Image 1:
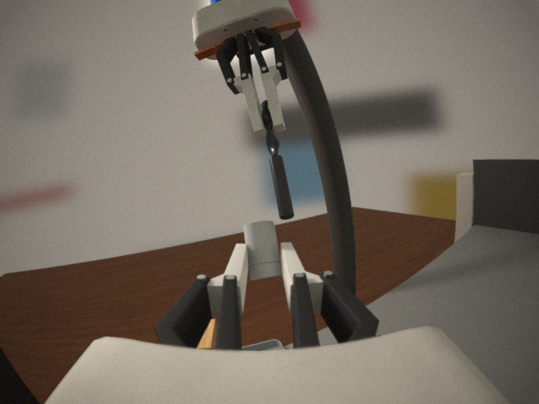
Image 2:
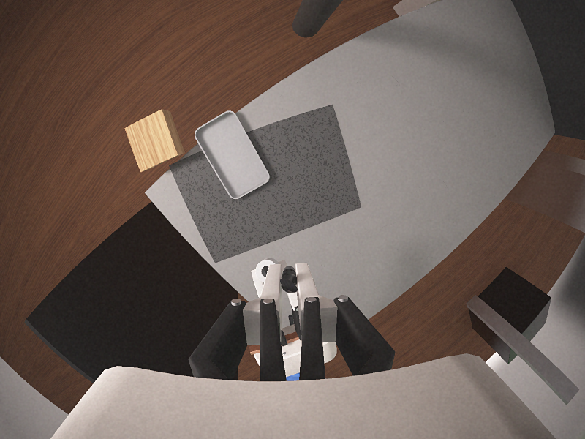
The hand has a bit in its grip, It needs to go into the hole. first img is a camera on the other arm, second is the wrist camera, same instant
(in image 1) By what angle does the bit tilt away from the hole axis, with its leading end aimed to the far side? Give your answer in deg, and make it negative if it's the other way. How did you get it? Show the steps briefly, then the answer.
Leading end at (287, 218)
50 mm back along its center line: (276, 161)
If it were straight, that would be at (276, 160)
The difference has a component of 1.1 px to the far side
At about 0.56 px/mm, that's 1.1 / 0.56 = 2.0 mm
Its back end leans asin(2.0 / 50) = 2° that way, so its leading end points to the near side
Answer: -2
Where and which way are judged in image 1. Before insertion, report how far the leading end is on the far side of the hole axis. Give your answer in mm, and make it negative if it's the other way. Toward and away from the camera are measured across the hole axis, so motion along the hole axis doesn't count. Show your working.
Leading end at (287, 218), hole at (258, 224)
Gap along the axis ≈ 0.3 mm
Pushed straight in, it lands at (287, 218)
Its miss has a component of 1.5 px to the near side
Scale that way ≈ 0.3 px/mm
Offset = 1.5 / 0.3 = 5.0 mm
Answer: -5.0
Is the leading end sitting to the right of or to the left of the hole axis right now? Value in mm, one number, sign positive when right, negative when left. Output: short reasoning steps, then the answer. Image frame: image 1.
Leading end at (287, 218), hole at (258, 224)
Gap along the axis ≈ 0.3 mm
Pushed straight in, it lands at (287, 218)
Its miss has a component of 29.2 px right
Scale that way ≈ 1.3 px/mm
Offset = 29.2 / 1.3 = 22.5 mm
Answer: +22.5
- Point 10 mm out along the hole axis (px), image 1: (256, 212)
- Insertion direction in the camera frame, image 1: [0.15, 0.94, -0.31]
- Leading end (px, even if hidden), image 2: (289, 271)
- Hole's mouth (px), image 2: (267, 271)
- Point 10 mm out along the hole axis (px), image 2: (266, 272)
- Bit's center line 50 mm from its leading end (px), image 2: (289, 275)
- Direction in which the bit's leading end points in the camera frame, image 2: [-0.01, 0.14, 0.99]
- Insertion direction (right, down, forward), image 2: [-0.02, 0.10, 1.00]
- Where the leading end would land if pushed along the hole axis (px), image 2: (289, 271)
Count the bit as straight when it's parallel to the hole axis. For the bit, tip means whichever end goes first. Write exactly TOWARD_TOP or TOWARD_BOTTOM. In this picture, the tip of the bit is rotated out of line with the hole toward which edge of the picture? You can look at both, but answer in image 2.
TOWARD_BOTTOM
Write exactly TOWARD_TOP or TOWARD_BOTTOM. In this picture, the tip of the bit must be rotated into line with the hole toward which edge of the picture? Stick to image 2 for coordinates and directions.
TOWARD_TOP
